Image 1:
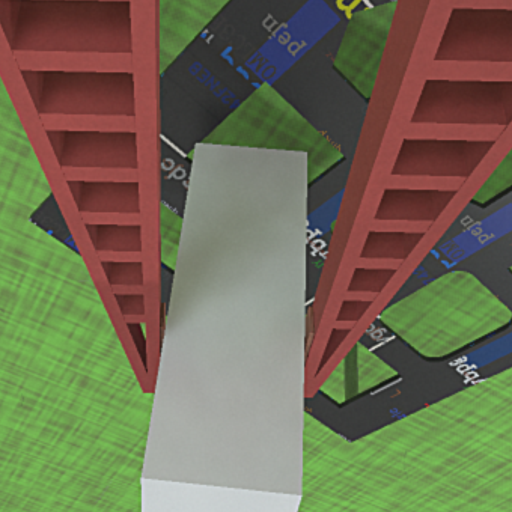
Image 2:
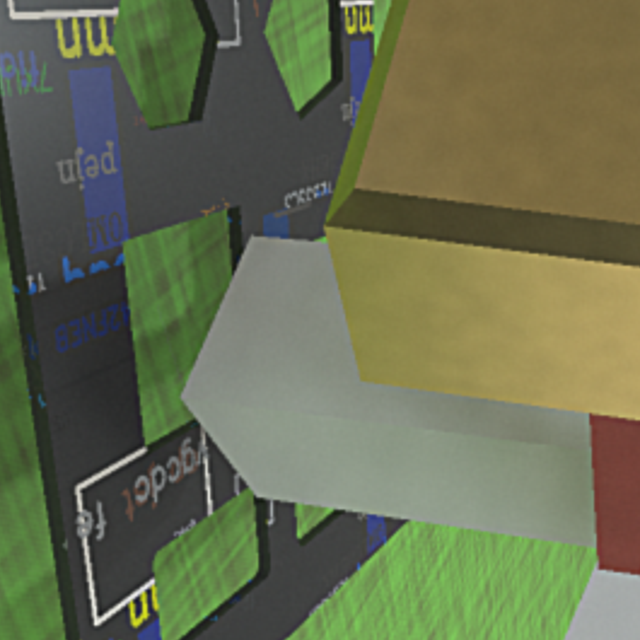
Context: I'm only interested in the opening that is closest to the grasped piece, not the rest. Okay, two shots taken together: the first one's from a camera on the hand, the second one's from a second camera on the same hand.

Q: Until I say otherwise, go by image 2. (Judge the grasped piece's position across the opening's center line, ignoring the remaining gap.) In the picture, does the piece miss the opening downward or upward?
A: It misses downward in the picture.
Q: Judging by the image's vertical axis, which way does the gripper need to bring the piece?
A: Up
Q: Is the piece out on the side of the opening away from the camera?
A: Yes
